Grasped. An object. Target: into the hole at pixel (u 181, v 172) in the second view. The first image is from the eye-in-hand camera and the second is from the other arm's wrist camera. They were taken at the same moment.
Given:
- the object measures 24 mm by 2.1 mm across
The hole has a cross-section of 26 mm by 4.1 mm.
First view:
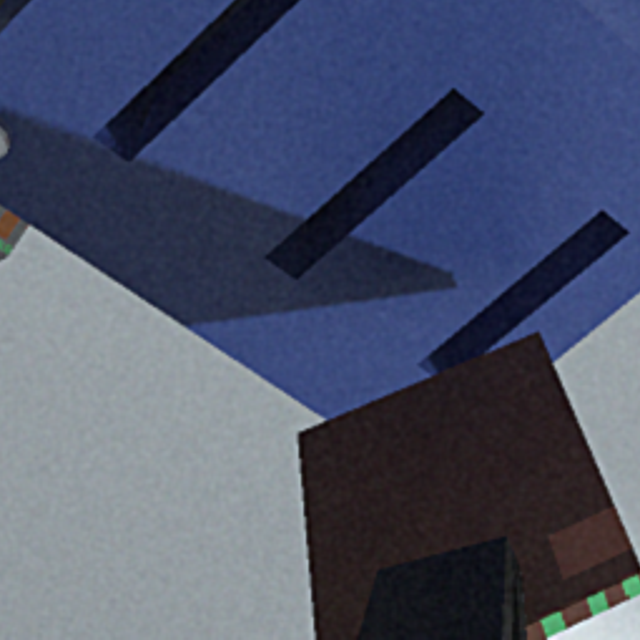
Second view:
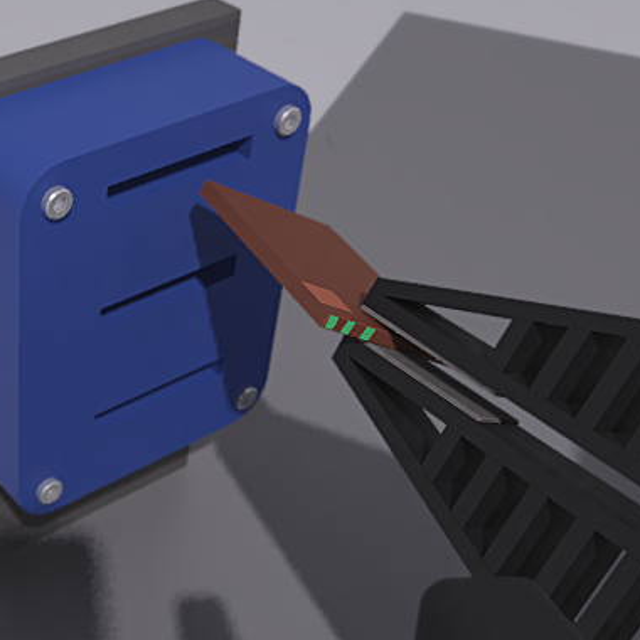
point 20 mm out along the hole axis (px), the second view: (282, 237)
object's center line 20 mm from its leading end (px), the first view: (460, 536)
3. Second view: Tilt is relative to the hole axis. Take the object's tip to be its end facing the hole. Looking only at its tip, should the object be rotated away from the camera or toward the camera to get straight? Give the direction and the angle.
Toward the camera, 11°
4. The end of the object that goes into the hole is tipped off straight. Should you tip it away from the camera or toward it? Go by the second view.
toward
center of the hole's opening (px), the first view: (521, 299)
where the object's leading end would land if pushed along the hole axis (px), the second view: (226, 184)
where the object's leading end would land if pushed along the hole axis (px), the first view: (424, 327)
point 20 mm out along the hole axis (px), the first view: (534, 461)
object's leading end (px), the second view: (265, 208)
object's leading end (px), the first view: (423, 388)
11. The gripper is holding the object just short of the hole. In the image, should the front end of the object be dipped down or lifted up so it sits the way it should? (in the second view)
down
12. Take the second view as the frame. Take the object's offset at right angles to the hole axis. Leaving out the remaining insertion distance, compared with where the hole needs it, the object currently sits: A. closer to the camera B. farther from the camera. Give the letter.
B
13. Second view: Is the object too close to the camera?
No.
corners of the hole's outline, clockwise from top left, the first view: (416, 364), (602, 209), (630, 232), (445, 385)
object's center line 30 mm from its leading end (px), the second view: (384, 332)
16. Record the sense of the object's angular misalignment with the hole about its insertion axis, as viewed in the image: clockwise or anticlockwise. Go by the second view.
clockwise
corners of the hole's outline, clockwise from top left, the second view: (107, 186), (253, 134), (249, 160), (106, 213)
